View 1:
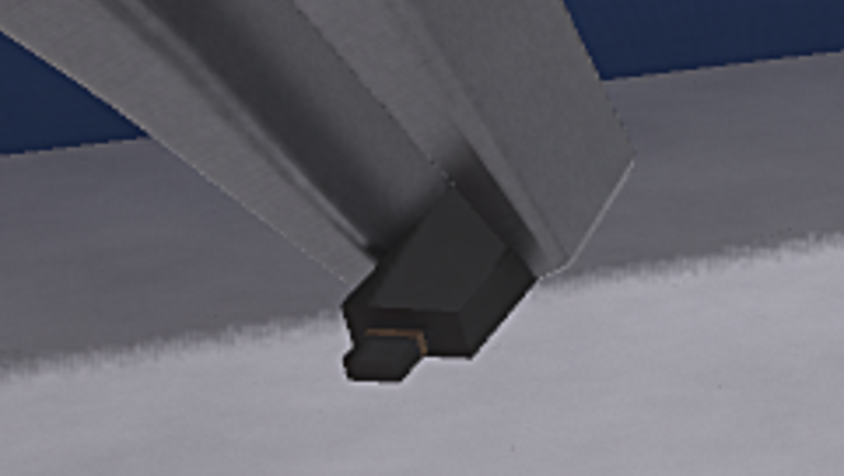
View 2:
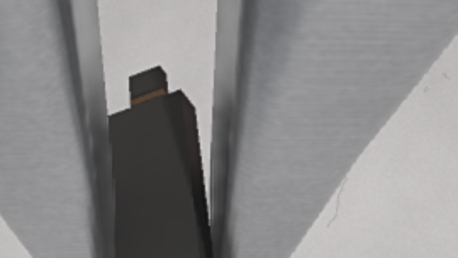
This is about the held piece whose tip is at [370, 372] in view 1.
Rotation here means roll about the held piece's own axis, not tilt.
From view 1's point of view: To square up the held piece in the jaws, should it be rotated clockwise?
no
